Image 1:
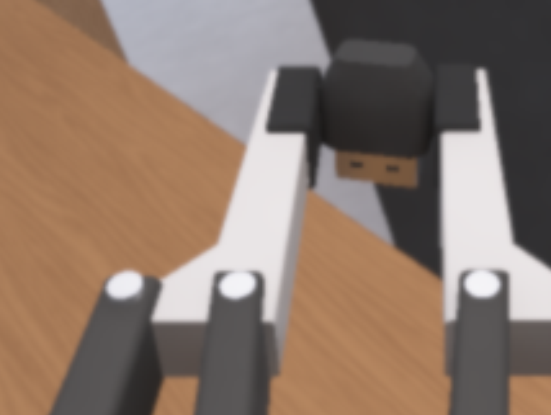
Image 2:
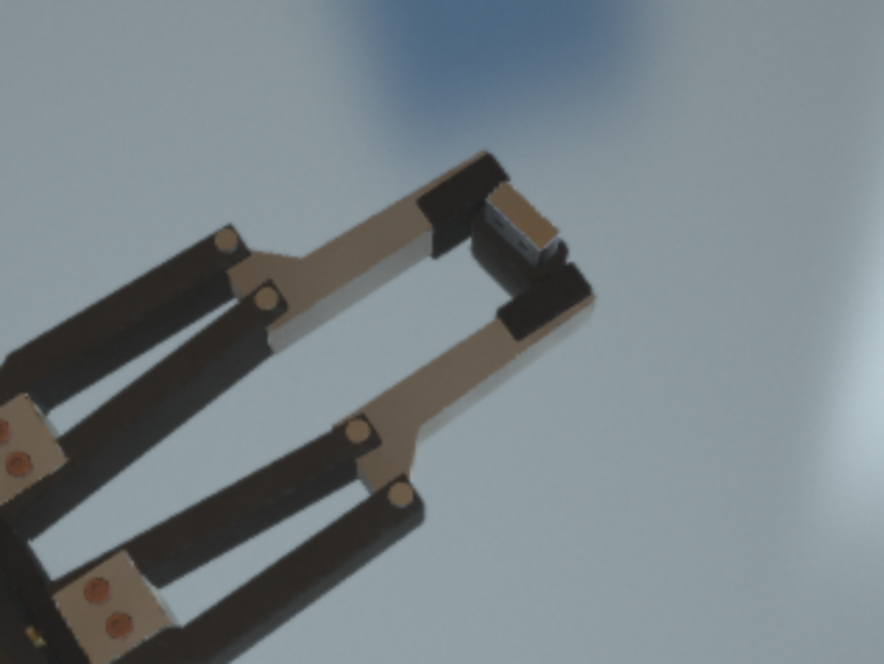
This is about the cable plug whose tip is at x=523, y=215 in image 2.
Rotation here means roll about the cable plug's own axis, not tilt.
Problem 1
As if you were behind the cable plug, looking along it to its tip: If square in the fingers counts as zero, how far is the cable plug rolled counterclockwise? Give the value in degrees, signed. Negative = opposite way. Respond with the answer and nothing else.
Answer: -9.6

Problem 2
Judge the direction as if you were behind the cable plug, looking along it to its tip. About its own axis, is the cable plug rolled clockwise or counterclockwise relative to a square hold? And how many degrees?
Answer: Clockwise, 9.6°

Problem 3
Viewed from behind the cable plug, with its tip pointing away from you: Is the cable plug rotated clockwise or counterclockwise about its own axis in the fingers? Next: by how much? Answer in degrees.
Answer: Clockwise, 9.6°
